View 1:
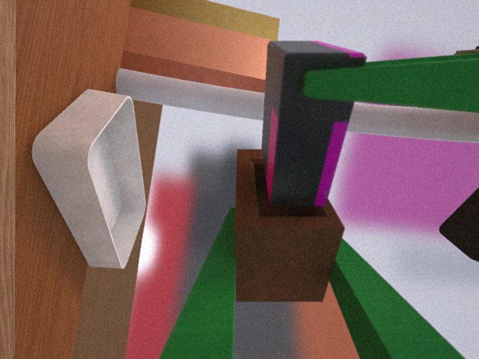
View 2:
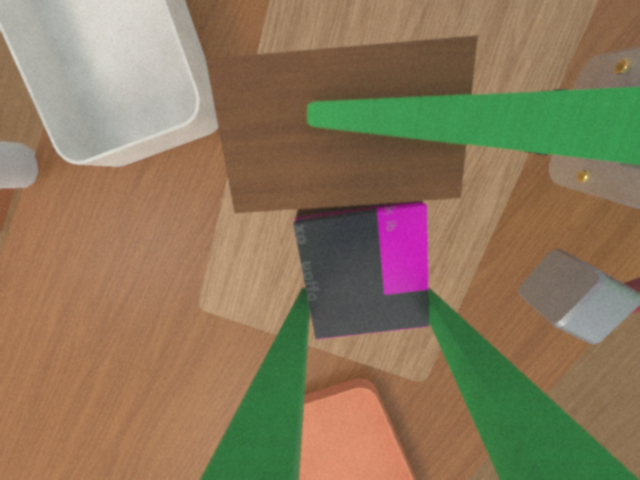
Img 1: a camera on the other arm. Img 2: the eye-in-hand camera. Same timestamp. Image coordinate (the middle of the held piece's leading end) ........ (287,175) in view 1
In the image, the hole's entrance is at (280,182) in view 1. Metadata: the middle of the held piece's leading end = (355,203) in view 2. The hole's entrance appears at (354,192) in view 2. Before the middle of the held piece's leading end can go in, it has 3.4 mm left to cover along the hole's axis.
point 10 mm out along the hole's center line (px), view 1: (282,161)
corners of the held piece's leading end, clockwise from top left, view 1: (263,153), (298,153), (322,206), (272,206)
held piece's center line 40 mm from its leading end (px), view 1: (301,75)
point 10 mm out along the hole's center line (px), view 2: (355,219)
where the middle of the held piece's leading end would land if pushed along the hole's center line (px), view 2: (355,194)
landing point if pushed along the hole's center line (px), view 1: (286,182)
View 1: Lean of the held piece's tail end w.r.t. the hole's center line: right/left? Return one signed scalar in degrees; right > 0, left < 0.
+1
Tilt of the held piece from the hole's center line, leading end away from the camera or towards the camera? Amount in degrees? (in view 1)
away, 4°
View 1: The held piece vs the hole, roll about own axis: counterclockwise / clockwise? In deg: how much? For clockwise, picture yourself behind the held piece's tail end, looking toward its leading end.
0°
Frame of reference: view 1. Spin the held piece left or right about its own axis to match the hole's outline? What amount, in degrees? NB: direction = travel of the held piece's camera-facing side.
0°
